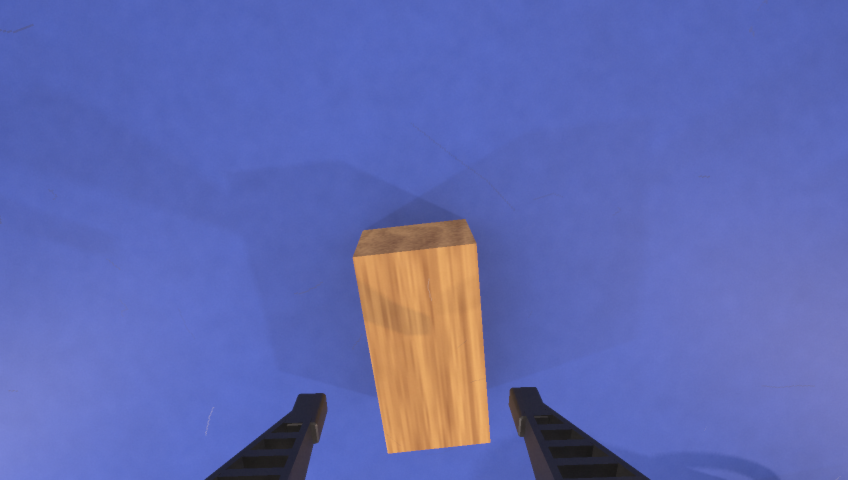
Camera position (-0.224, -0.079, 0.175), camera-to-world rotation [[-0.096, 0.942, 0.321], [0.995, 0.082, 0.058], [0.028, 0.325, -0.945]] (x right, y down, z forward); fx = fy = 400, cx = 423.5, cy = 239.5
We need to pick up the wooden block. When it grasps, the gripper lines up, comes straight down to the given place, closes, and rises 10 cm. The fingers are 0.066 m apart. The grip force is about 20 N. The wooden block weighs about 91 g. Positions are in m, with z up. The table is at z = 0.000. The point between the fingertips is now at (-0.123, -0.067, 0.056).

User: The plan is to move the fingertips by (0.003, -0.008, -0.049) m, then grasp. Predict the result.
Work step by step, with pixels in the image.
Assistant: Open fingertips: (330, 334) and (468, 330)
Their height above the table: 0.007 m
Way in: a finger hits the wooden block at (479, 356).
Answer: A finger hits the wooden block on the way in.

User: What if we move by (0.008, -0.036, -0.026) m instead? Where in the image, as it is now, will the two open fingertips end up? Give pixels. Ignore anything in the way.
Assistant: (252, 369) and (409, 365)
